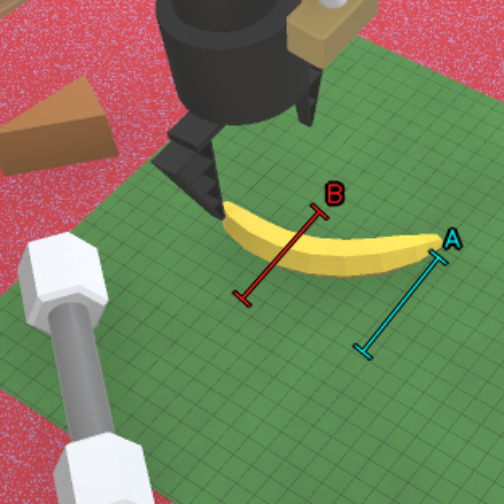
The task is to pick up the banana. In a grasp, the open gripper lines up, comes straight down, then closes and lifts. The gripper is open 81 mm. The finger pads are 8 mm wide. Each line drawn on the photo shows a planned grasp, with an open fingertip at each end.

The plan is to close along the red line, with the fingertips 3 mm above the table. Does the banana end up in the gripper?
Yes
